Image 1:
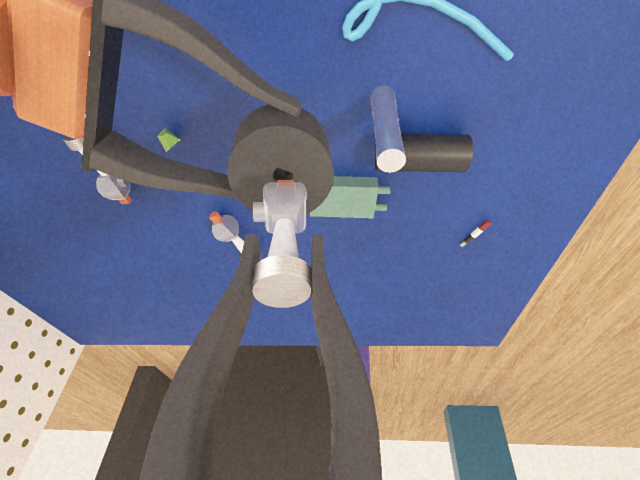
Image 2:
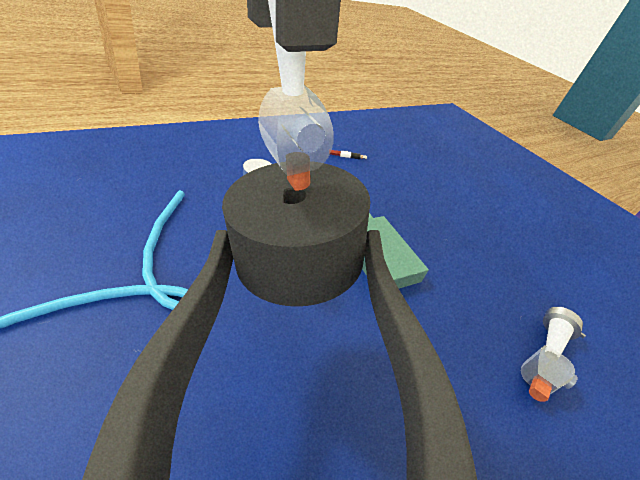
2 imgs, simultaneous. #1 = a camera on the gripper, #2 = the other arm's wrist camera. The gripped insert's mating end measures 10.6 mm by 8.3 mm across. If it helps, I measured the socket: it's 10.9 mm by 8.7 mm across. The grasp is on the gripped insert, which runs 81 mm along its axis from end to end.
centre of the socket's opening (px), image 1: (283, 175)
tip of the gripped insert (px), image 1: (286, 184)
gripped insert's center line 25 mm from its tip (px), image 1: (285, 209)
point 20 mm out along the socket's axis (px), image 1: (282, 194)
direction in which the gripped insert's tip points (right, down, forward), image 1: [-0.05, -0.64, 0.76]
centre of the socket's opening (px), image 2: (292, 195)
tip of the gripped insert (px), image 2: (297, 183)
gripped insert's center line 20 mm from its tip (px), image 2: (295, 138)
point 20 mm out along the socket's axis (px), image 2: (289, 151)
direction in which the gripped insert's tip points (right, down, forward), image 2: [0.00, 0.74, 0.67]
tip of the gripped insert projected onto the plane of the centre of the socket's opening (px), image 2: (298, 191)
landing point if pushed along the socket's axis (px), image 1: (286, 180)
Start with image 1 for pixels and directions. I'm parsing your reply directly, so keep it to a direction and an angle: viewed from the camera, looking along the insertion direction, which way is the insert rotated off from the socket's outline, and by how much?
counterclockwise 24°
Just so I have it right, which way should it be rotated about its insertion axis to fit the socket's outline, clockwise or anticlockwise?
Clockwise
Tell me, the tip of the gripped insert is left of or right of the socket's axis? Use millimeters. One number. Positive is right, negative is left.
1.9
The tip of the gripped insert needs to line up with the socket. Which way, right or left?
left
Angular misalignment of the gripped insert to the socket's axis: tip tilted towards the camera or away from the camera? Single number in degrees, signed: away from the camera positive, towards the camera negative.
0
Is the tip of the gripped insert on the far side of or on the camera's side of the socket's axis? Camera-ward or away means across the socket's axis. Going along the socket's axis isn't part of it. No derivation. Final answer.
far side
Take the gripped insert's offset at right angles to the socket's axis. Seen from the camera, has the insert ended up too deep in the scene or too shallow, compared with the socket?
Too deep
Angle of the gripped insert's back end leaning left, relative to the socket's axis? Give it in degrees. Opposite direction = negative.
1
